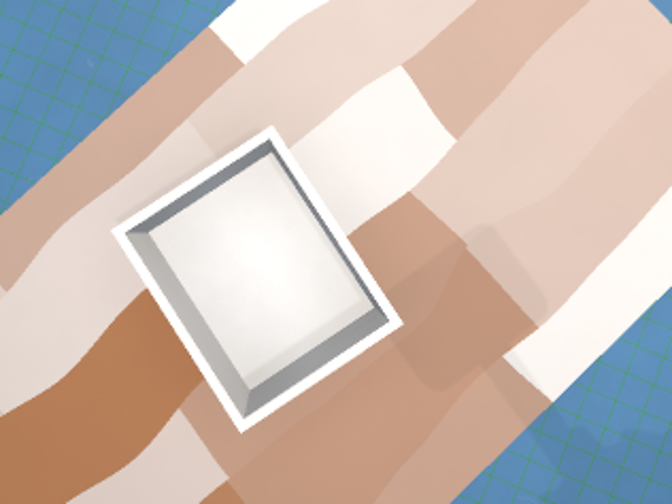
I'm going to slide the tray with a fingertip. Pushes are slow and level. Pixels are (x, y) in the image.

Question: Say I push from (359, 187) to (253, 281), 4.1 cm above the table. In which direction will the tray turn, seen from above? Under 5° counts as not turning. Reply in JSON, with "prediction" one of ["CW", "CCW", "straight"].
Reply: {"prediction": "straight"}
